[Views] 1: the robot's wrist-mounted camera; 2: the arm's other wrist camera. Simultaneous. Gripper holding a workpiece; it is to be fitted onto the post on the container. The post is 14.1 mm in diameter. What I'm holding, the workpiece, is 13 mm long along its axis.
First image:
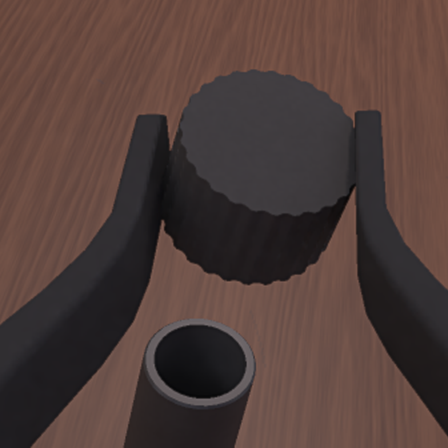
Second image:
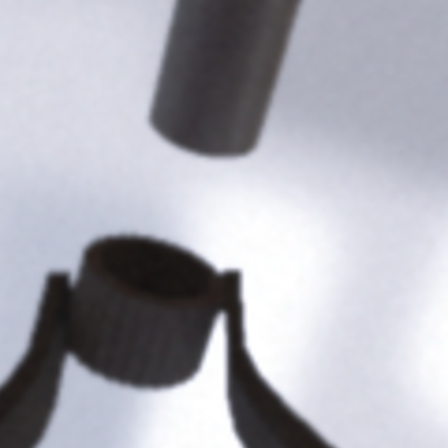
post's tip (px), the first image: (200, 360)
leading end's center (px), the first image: (247, 208)
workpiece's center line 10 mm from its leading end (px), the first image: (268, 153)
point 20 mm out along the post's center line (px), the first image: (230, 241)
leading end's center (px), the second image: (157, 268)
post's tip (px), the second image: (203, 130)
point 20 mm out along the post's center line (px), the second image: (169, 258)
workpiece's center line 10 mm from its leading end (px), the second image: (138, 330)
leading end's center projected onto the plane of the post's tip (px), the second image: (195, 121)
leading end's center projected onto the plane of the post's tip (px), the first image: (210, 349)
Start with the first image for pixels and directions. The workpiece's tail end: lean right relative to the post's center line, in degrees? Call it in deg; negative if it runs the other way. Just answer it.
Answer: +4
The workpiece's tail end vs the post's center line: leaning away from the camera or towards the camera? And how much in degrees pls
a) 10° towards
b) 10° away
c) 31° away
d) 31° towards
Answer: a
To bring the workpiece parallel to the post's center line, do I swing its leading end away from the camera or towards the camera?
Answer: towards
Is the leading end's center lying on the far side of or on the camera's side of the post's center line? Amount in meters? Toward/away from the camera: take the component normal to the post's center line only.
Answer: 0.0021 m to the far side
